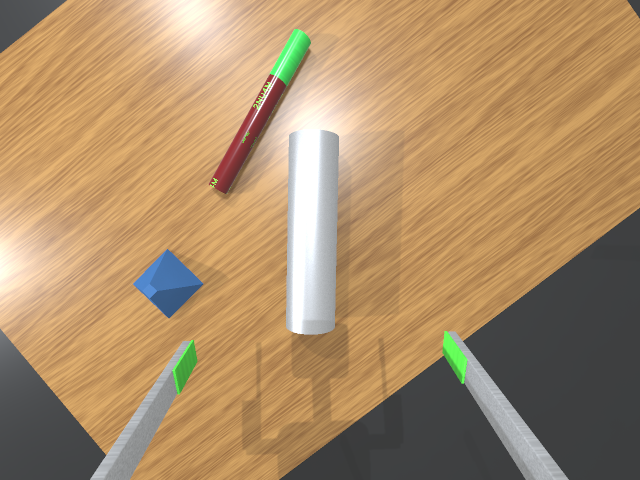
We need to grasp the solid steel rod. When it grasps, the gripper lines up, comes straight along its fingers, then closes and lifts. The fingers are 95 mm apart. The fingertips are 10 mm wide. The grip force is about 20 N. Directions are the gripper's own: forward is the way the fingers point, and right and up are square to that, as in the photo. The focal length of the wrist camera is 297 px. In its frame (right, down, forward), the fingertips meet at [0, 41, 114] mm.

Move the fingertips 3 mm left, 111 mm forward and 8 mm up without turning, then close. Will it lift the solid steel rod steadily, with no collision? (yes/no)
no

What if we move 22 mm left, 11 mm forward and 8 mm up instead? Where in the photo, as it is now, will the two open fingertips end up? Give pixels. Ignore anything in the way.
[148, 317] and [379, 309]

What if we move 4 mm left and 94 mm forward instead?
[241, 260] and [379, 256]
